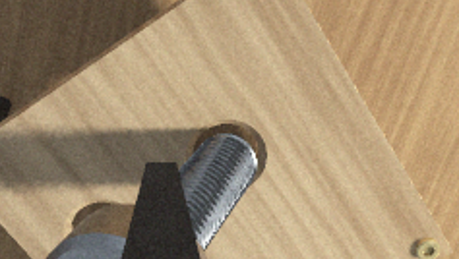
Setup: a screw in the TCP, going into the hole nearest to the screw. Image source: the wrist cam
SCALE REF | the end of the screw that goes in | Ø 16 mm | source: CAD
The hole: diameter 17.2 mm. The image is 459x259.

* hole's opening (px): (226, 157)
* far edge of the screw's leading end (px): (230, 188)
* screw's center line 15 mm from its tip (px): (211, 183)
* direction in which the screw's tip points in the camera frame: [0.32, -0.46, 0.83]
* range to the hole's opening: 22.9 cm
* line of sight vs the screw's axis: 26 deg
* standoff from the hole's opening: 4.3 mm
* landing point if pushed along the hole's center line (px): (227, 154)
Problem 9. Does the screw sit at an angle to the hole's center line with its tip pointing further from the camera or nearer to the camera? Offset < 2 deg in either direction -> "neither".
further
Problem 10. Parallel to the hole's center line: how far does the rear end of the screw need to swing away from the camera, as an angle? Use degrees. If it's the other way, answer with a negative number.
7
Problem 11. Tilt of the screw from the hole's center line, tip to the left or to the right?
right
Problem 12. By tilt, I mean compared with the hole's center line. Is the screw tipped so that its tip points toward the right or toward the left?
Its tip points toward the right.
